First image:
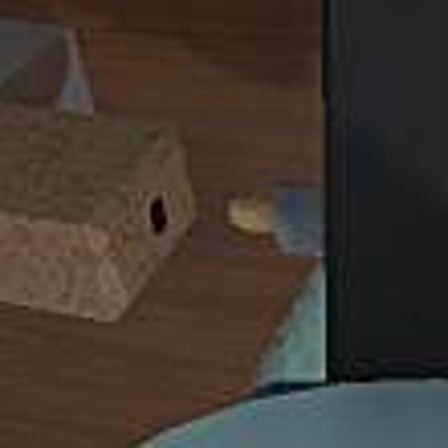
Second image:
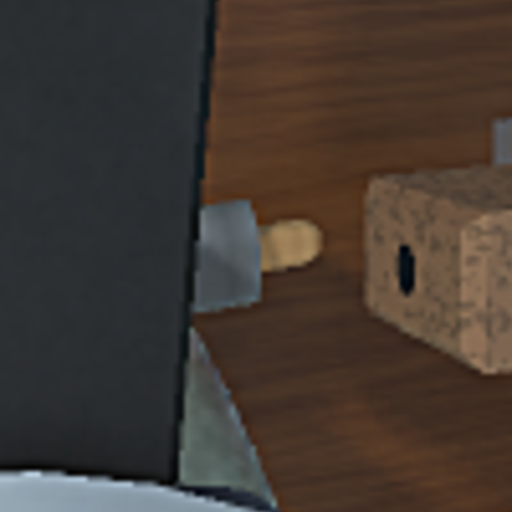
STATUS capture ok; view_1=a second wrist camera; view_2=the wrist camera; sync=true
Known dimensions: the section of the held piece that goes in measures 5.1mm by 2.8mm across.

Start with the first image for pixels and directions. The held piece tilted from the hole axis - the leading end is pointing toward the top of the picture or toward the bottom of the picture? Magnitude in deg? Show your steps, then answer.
Leading end at x=231, y=211
10 mm back along its center line: x=295, y=218
If it were straight, that would be at x=295, y=221
The difference has a component of 3.1 px toward the top of the picture
At about 7.13 px/mm, that's 3.1 / 7.13 = 0.4 mm
Its back end leans asin(0.4 / 10) = 2° that way, so its leading end points toward the bottom of the picture
=> 2° down
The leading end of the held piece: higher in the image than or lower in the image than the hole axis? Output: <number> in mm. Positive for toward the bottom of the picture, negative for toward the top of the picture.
-2.2
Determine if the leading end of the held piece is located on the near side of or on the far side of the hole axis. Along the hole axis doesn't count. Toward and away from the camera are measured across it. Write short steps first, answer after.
The first image: leading end at x=231, y=211, hole at x=158, y=216
The second image: leading end at x=316, y=239, hole at x=405, y=269
Let g be the gap along the axis, d the offset away from the first image's camera, and s the offset downward in the first image
s ≈ -2.2 mm
In the first image it looks 9.9 mm out along the axis: 0.87 g + 0.5 d = 9.9
In the second image it looks -4.5 mm across the axis (down is positive): -0.85 d - 0.52 s = -4.5
Solving: g = 7.6 mm, d = 6.6 mm
=> far side
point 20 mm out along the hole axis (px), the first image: x=290, y=236
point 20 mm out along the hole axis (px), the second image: x=236, y=288
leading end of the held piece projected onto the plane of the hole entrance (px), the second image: x=376, y=233
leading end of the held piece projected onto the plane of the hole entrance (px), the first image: x=184, y=204
